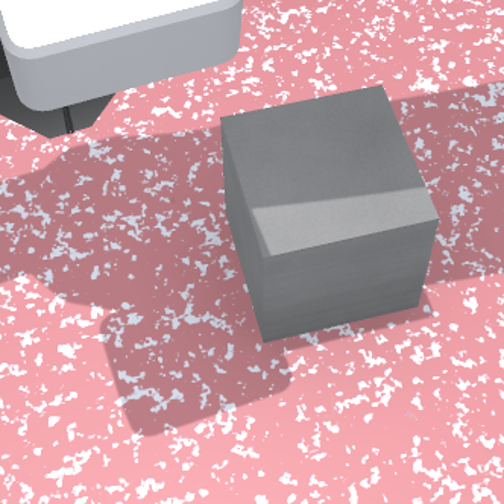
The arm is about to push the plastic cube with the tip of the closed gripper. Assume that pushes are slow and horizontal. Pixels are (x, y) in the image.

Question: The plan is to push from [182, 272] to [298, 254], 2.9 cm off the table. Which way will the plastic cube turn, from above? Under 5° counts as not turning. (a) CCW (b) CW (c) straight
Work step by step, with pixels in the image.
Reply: In the image, it goes mostly right.
The center of mass is at [322, 215]. Projected to the push's height, it's at [322, 209].
The push's line passes below the center of mass.
Pushing right, below the center of mass, turns it counterclockwise.
Answer: a
